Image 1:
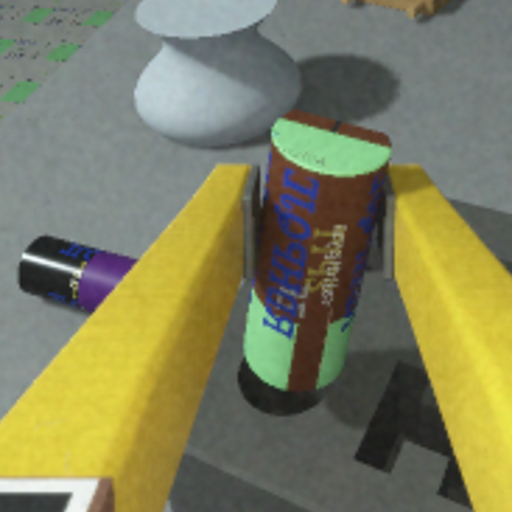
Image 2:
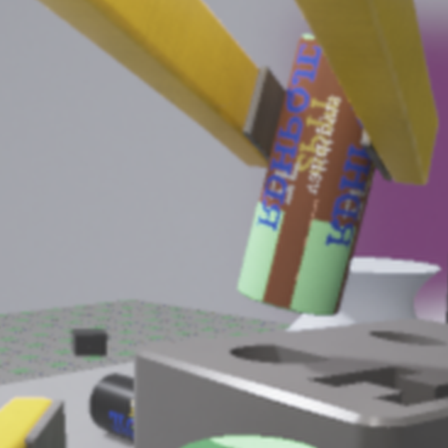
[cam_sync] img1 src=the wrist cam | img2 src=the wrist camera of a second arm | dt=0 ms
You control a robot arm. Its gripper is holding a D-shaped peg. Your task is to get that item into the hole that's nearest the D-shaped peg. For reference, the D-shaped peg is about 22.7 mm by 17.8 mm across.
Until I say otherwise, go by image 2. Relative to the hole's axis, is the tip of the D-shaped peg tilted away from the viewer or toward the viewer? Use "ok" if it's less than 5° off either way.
ok

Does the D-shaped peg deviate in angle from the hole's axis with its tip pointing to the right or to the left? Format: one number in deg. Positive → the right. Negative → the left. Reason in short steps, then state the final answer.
Tip at (288,301)
30 mm back along its center line: (321,167)
If it were straight, that would be at (294,163)
The difference has a component of 27.5 px to the right
At about 4.65 px/mm, that's 27.5 / 4.65 = 5.9 mm
Its top leans asin(5.9 / 30) = 11° that way, so its tip points to the left
So: -11

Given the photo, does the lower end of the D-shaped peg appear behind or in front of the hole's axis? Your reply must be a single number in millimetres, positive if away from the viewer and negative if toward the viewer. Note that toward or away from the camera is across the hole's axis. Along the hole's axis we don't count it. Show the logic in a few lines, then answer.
Image 2: tip at (288,301), hole at (280,353)
Image 1: tip at (294,349), hole at (286,371)
Let g be the gap along the axis, d the offset away from image 2's camera, and s the offset to the right in image 2
s ≈ 1.2 mm
In image 2 it looks 11.5 mm out along the axis: 0.98 g + 0.19 d = 11.5
In image 1 it looks 4.3 mm out along the axis: 0.62 g + 0.76 d + 0.19 s = 4.3
Solving: g = 12.7 mm, d = -5.0 mm
So: -5.0

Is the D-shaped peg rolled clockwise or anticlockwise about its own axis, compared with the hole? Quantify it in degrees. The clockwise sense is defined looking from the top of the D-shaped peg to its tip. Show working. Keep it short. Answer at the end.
Across its tip, its midline runs from (251,287) to (327,316)
Matched to the hole, that would run from (257,287) to (321,316)
So it's rolled about 10° anticlockwise
So: Anticlockwise, 10°
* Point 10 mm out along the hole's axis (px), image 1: (283,342)
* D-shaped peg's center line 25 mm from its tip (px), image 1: (309,264)
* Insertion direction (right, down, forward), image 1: [0.06, 0.86, 0.50]
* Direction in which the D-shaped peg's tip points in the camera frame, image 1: [-0.14, 0.87, 0.47]
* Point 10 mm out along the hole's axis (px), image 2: (282,310)
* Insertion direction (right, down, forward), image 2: [-0.04, 0.99, 0.11]
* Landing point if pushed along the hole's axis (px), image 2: (285,358)
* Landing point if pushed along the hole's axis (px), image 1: (298,386)

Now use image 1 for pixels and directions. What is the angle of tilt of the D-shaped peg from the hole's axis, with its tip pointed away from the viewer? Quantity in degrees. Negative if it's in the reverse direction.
-1
